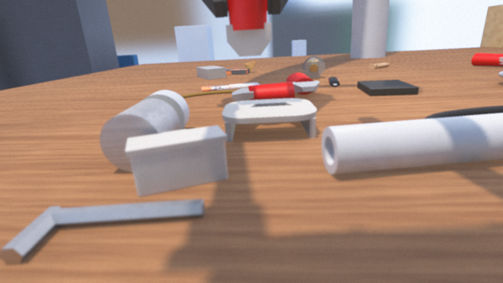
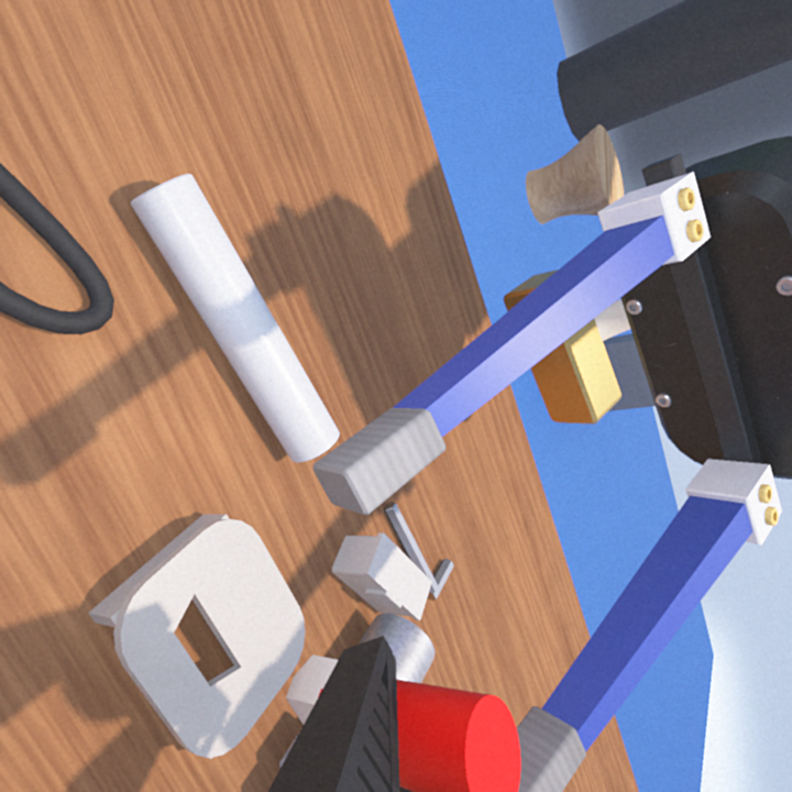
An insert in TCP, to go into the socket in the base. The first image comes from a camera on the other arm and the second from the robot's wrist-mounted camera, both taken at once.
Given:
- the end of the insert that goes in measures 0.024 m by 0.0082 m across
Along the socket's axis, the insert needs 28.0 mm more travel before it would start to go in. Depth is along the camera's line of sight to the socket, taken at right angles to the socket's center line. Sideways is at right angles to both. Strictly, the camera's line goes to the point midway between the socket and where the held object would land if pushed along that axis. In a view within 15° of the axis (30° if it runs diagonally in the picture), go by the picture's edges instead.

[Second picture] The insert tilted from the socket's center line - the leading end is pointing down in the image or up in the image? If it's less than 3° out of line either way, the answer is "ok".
ok
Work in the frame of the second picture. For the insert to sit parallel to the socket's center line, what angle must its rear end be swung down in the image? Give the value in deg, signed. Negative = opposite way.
0.0
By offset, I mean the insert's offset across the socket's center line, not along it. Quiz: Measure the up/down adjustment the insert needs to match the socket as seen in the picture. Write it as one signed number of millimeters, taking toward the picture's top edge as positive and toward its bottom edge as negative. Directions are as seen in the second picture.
+6.8 mm
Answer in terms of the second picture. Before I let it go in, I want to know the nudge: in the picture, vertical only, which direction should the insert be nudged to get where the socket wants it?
Up
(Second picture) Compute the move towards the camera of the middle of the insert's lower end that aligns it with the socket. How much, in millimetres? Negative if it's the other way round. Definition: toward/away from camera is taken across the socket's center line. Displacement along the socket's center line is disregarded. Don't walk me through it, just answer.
8.6
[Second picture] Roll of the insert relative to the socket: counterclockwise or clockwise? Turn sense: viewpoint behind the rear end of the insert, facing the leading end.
Counterclockwise
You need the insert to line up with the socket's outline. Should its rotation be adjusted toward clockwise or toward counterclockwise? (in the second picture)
It should be adjusted toward clockwise.
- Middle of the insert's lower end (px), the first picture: (250, 55)
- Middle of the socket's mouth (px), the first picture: (271, 104)
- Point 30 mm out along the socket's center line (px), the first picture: (269, 51)
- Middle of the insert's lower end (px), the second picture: (299, 703)
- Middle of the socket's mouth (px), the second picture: (205, 645)
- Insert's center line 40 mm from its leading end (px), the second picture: (454, 746)
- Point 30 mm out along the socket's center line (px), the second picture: (288, 664)
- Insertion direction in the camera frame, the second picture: [-0.79, 0.13, 0.59]
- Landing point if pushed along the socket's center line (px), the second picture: (222, 681)
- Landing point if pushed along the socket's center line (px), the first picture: (252, 105)
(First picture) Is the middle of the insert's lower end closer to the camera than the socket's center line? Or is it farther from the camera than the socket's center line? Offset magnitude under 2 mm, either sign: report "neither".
neither
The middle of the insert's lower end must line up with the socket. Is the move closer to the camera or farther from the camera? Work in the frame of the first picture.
Closer
